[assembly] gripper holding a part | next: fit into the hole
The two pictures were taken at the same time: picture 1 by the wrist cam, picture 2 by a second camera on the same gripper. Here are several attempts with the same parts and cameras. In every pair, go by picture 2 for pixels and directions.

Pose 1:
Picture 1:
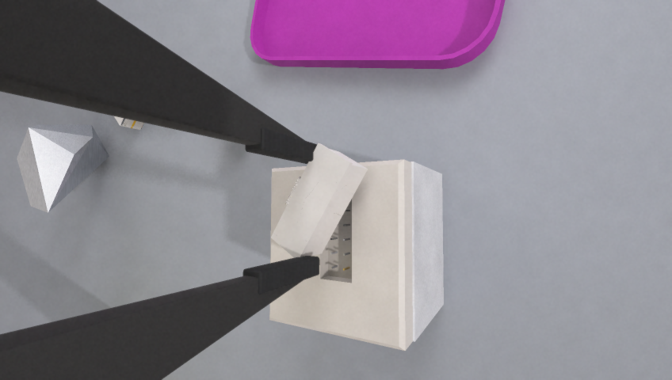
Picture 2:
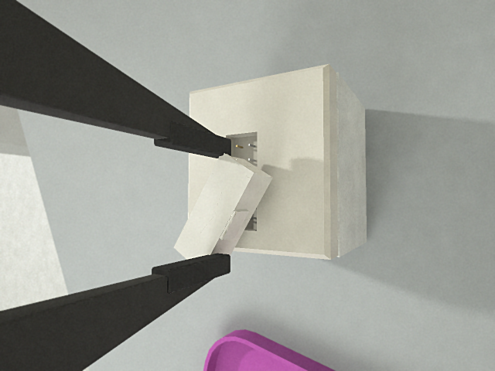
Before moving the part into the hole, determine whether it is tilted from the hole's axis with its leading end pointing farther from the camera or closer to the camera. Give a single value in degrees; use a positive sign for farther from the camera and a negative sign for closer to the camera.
0
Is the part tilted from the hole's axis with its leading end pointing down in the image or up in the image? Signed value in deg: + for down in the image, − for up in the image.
0
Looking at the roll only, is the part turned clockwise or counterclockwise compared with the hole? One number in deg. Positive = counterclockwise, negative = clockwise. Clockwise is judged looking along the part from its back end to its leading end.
-31
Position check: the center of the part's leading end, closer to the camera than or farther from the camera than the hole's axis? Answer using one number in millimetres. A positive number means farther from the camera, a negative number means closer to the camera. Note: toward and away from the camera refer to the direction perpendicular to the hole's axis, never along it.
-0.4
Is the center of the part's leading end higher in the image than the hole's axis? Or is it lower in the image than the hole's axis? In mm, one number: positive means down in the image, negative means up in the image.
12.1
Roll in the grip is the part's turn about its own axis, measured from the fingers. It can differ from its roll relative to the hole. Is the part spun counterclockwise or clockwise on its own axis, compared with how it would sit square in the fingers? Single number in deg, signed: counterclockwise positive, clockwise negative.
-31
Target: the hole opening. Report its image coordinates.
(240, 181)
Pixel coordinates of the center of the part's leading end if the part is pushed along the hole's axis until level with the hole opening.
(240, 211)

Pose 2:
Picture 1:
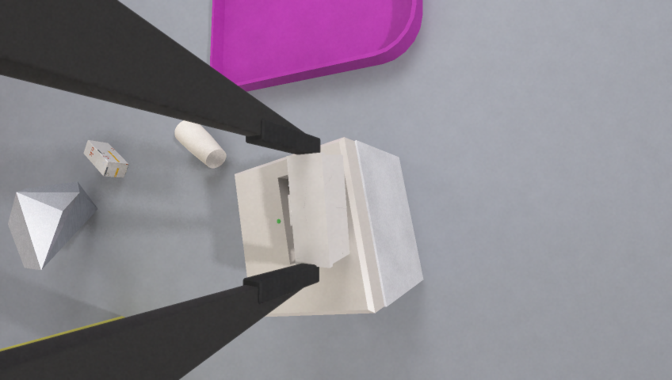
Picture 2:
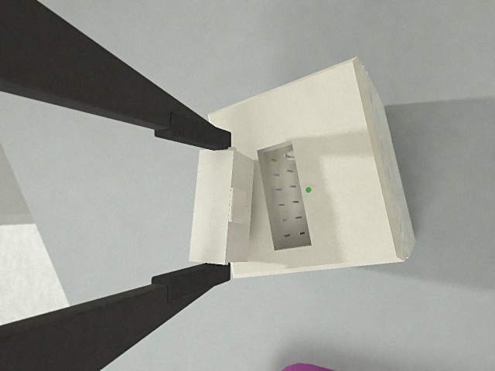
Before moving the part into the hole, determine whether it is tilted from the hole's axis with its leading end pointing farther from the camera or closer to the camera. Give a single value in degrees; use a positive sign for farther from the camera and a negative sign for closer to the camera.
0
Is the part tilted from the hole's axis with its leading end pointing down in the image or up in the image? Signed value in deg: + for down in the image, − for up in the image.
8
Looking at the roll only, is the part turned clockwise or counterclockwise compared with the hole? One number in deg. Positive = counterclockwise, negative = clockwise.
-11
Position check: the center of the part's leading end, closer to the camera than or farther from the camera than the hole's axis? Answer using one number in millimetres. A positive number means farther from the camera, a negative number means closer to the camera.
19.0
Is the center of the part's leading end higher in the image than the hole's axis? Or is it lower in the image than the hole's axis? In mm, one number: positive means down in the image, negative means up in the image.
5.6
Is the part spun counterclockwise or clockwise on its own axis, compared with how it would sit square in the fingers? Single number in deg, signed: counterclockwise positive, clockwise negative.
0
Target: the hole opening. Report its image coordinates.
(282, 195)
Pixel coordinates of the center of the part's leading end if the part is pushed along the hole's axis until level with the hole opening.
(239, 209)

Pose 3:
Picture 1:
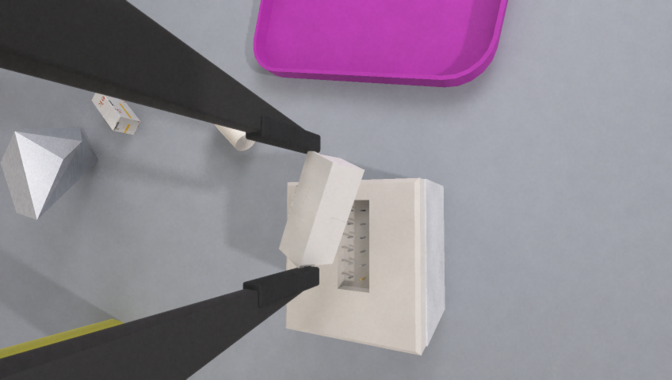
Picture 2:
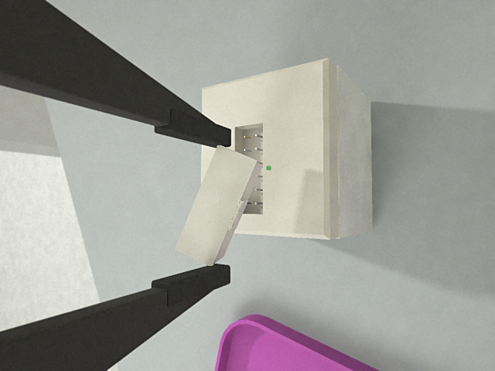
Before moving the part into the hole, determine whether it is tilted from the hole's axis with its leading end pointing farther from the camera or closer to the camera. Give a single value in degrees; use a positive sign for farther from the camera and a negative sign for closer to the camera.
22
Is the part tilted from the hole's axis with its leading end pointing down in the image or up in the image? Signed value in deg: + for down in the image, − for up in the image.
-1
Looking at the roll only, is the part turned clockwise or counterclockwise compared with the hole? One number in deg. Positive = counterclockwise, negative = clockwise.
-24
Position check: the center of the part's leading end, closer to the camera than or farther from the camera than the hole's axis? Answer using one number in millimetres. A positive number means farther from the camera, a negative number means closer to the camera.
-1.6
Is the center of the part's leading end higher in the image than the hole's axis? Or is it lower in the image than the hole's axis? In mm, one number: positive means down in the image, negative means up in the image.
15.1
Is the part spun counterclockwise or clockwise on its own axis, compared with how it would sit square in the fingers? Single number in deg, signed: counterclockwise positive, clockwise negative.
-24
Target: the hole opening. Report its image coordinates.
(248, 169)
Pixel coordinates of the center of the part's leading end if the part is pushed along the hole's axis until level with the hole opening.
(248, 203)

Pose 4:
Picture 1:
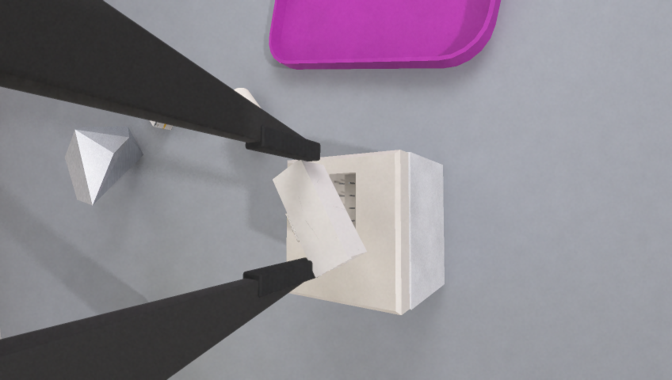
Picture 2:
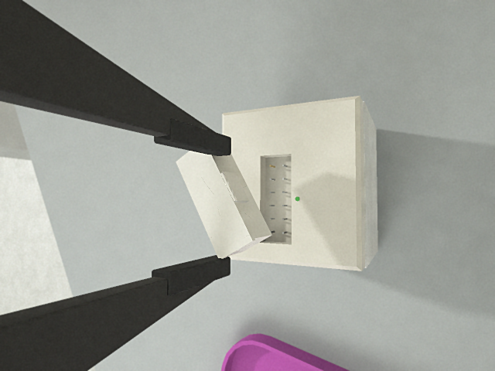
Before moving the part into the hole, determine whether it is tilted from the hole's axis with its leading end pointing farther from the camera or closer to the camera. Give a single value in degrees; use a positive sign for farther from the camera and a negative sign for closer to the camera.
-4
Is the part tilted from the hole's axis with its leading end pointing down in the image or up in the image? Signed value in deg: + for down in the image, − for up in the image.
0
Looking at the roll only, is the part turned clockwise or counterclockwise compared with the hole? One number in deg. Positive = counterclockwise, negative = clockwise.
30
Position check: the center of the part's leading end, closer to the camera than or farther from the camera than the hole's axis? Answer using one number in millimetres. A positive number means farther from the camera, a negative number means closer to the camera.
8.3
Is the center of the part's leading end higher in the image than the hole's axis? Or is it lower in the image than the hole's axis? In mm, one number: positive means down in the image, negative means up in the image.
0.6
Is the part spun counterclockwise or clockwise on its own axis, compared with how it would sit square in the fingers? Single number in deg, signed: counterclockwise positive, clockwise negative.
30
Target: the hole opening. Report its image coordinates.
(275, 198)
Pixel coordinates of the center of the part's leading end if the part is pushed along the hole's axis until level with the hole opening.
(258, 199)
